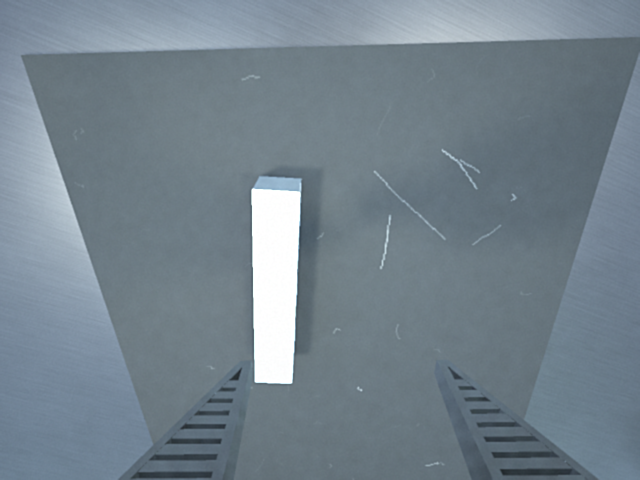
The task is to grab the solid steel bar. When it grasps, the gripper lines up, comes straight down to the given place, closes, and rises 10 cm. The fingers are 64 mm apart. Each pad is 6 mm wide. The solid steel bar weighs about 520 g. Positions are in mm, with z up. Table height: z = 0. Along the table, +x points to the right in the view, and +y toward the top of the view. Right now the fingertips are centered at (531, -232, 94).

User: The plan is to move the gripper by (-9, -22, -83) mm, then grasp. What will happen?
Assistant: A finger hits the solid steel bar on the way in.
